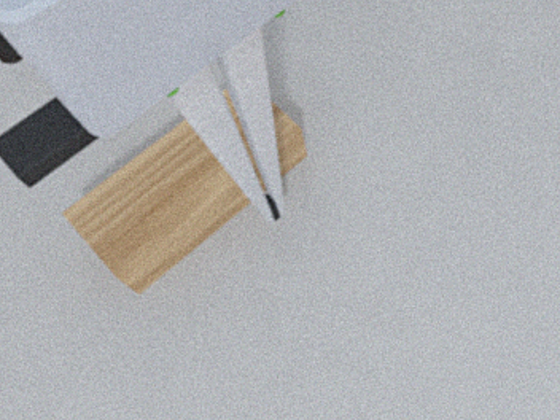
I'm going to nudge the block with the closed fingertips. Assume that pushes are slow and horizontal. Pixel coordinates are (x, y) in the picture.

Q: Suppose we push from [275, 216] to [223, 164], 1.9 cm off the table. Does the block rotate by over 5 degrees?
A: Yes.
